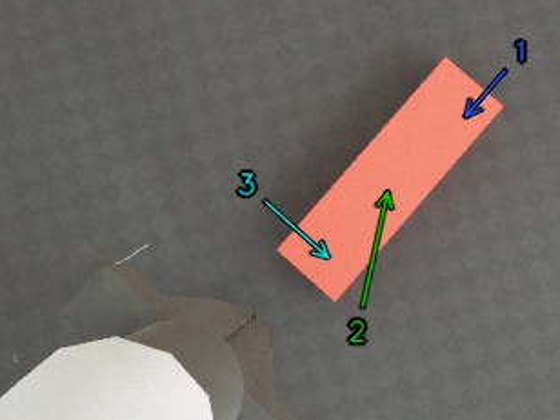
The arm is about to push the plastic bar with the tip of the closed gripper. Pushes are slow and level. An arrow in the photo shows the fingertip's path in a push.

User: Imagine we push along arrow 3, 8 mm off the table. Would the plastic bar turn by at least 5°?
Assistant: Yes.
